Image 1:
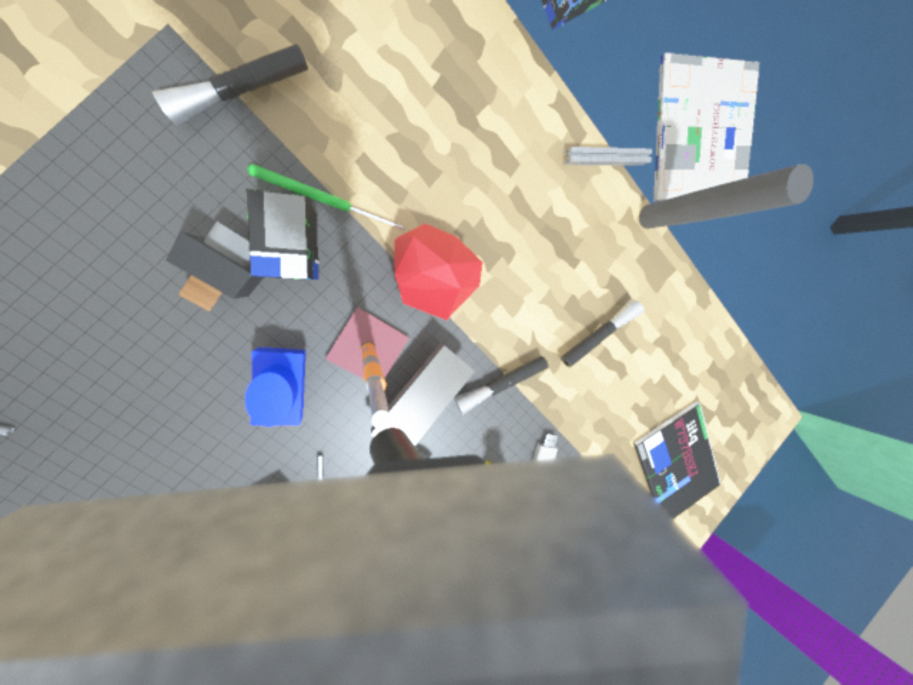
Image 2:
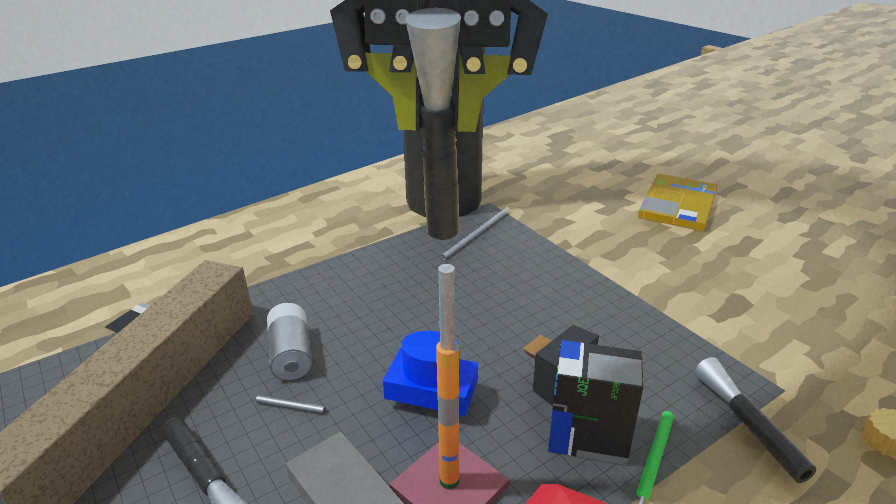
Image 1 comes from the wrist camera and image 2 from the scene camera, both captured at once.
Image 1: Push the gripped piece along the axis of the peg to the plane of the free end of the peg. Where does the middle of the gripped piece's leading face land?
(384, 421)

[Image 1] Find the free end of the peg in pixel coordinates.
(381, 419)

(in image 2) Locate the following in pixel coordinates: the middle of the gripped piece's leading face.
(443, 229)

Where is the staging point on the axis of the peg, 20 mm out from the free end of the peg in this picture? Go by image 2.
(445, 226)

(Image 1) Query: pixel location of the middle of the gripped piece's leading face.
(389, 445)

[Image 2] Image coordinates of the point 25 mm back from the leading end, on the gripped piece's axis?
(440, 177)

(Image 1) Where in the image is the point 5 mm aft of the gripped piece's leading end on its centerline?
(393, 452)

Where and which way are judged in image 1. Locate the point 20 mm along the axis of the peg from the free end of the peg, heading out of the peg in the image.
(386, 445)

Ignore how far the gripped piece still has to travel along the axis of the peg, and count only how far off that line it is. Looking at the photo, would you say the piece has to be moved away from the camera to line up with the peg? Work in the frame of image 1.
No

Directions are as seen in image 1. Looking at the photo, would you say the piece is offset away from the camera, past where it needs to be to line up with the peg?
Yes

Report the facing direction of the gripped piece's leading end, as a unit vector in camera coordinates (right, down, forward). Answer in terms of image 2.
[0.03, 0.75, 0.66]

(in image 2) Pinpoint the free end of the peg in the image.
(446, 268)

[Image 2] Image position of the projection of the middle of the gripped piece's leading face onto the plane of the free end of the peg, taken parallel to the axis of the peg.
(443, 269)

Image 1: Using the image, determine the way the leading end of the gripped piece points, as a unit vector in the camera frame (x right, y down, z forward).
[-0.41, -0.17, 0.89]

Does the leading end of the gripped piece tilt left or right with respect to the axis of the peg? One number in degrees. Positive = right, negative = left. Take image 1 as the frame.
-8.7

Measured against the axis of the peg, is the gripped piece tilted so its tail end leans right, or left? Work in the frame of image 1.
Right

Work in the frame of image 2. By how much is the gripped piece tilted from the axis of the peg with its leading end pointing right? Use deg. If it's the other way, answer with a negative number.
1.3
